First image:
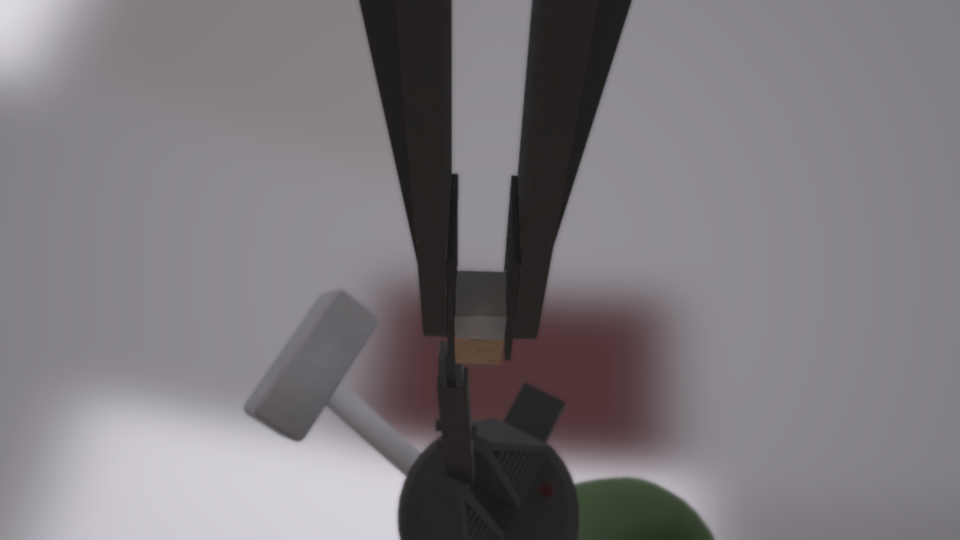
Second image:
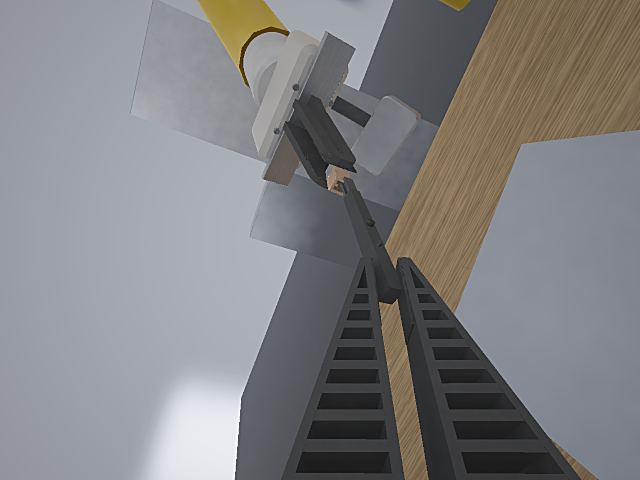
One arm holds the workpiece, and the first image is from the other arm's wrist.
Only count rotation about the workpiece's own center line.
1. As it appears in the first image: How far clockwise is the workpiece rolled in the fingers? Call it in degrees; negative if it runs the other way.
-27
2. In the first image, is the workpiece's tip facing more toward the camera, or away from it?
Toward
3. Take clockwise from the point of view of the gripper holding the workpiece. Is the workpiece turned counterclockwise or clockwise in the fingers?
Clockwise
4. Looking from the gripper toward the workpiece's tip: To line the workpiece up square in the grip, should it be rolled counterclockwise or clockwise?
Counterclockwise
